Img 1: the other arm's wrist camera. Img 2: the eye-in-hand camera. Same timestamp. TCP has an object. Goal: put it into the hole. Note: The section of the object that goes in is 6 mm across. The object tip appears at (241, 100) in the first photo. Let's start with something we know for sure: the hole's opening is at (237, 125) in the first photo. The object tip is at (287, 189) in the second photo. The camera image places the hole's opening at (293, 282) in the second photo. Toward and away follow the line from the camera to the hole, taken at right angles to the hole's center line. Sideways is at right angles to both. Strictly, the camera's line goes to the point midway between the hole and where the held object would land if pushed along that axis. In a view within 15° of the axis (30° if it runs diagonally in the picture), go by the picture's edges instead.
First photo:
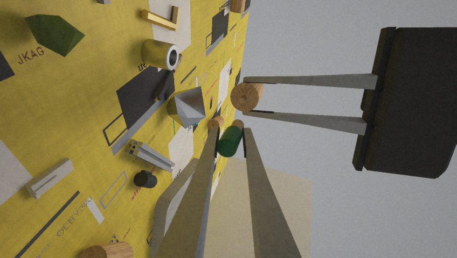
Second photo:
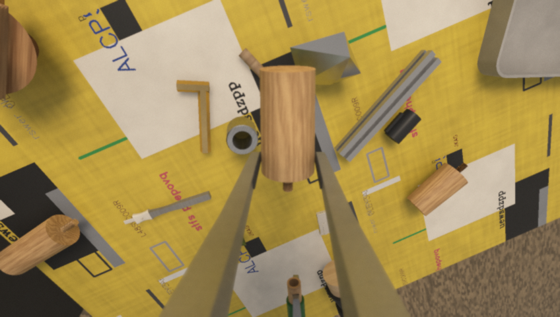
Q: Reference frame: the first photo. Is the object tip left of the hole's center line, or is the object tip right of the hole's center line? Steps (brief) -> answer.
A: Tip at (241, 100), hole at (237, 125)
Gap along the axis ≈ 62.8 mm
Pushed straight in, it lands at (226, 124)
Its miss has a component of 10.4 px left
Scale that way ≈ 1.4 px/mm
Offset = 10.4 / 1.4 = 7.4 mm
So: Left
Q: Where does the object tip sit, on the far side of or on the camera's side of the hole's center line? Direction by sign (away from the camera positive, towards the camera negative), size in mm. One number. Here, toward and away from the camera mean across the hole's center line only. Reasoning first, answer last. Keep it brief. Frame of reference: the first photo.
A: The first photo: tip at (241, 100), hole at (237, 125)
The second photo: tip at (287, 189), hole at (293, 282)
Let g be the gap along the axis, d the offset away from the first photo's camera, and s the offset to the right in the first photo
s ≈ -7.5 mm
In the first photo it looks 23.1 mm out along the axis: 0.43 g - 0.9 d - 0.05 s = 23.1
In the second photo it looks 49.1 mm out along the axis: 0.68 g + 0.3 d - 0.67 s = 49.1
Solving: g = 62.7 mm, d = 4.7 mm
So: +4.7
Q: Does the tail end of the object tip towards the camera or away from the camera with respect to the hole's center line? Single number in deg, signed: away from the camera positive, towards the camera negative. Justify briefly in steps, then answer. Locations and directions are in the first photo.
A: Tip at (241, 100)
50 mm back along its center line: (250, 91)
If it were straight, that would be at (249, 88)
The difference has a component of 1.8 px away from the camera
At about 0.83 px/mm, that's 1.8 / 0.83 = 2.2 mm
Its tail end leans asin(2.2 / 50) = 3° that way, so its tip points towards the camera
So: +3
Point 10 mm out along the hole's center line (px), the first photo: (240, 120)
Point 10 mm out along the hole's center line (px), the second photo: (292, 270)
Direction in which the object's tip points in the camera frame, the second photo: [0.01, 0.91, 0.41]
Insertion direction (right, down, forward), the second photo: [0.07, 0.93, 0.37]
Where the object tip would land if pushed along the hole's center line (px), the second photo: (294, 272)
